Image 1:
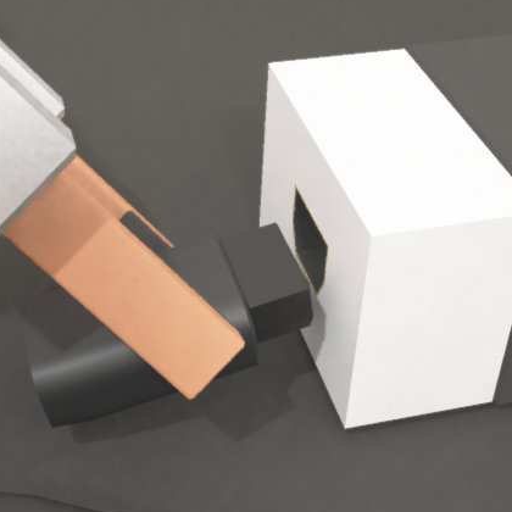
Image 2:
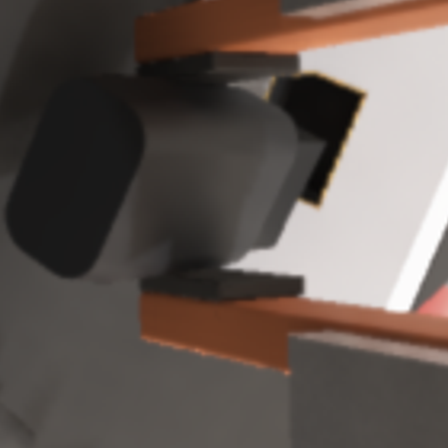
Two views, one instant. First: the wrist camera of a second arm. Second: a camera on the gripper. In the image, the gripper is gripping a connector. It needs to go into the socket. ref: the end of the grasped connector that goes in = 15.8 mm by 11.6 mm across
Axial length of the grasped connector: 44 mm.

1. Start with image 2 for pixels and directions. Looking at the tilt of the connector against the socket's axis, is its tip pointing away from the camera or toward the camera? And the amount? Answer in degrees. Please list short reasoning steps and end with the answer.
If it were straight, the connector would be seen about 17° from end-on
It's seen about 27° from end-on
Its tail end leans 27 - 17 = 10° away from the camera, so its tip points toward the camera
So: Toward, 10°
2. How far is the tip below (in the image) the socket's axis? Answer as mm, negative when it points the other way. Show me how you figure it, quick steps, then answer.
Tip at (266, 175), socket at (300, 133)
Gap along the axis ≈ 4.1 mm
Pushed straight in, it lands at (274, 173)
Its miss has a component of 35.9 px down in the image
Scale that way ≈ 7.35 px/mm
Offset = 35.9 / 7.35 = 4.9 mm
So: 4.9
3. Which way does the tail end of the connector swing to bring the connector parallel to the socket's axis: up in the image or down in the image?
Down
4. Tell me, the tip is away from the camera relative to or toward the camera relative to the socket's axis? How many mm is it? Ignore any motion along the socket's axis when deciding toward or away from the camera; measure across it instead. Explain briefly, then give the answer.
Image 2: tip at (266, 175), socket at (300, 133)
Image 1: tip at (296, 278), socket at (308, 244)
Let g be the gap along the axis, d the offset away from image 2's camera, and s the offset downward in image 2
s ≈ 4.9 mm
In image 2 it looks 5.1 mm out along the axis: 0.26 g + 0.96 d - 0.05 s = 5.1
In image 1 it looks 2.8 mm out along the axis: 0.96 g + 0.04 d - 0.28 s = 2.8
Solving: g = 4.2 mm, d = 4.4 mm
So: Away, 4.4 mm
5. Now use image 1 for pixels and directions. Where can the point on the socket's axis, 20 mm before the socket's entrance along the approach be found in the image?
(192, 261)
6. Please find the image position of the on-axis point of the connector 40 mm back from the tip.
(58, 355)
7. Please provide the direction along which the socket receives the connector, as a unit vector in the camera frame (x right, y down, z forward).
[0.97, -0.12, 0.20]
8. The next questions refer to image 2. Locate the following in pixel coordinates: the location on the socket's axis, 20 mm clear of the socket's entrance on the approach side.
(257, 137)
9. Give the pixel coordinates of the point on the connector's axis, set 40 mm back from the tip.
(93, 178)
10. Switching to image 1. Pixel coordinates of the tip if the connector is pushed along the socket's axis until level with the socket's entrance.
(320, 274)
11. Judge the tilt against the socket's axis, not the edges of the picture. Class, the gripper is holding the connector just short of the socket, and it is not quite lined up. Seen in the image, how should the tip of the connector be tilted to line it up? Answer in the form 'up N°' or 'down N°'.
down 9°
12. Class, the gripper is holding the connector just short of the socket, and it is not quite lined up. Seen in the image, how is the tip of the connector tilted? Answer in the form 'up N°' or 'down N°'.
up 9°
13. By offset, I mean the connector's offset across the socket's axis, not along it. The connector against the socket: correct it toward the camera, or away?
away
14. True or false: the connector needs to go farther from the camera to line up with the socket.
True
